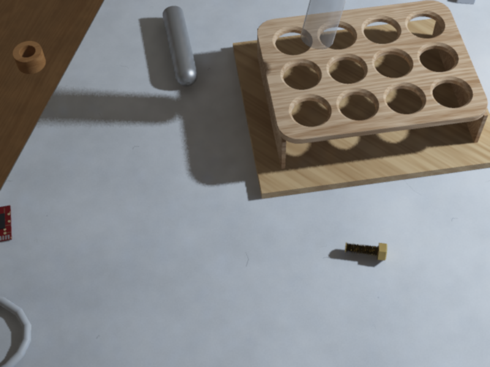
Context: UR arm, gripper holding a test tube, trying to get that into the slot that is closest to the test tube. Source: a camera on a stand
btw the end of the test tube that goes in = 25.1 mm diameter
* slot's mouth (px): (301, 74)
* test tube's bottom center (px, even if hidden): (316, 38)
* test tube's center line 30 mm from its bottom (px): (325, 7)
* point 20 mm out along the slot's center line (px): (302, 56)
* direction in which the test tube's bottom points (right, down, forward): [-0.15, 0.61, 0.78]
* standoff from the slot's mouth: 33.4 mm
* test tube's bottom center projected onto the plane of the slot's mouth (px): (314, 68)

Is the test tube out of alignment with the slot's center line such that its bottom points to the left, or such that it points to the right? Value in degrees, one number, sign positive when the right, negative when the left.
-9

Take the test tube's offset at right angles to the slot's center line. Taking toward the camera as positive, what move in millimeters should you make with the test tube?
6.6 mm

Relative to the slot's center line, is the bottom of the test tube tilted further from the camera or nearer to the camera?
nearer

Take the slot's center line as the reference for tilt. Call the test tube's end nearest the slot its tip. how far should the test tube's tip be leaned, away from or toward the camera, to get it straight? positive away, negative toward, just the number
+6°
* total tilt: 10°
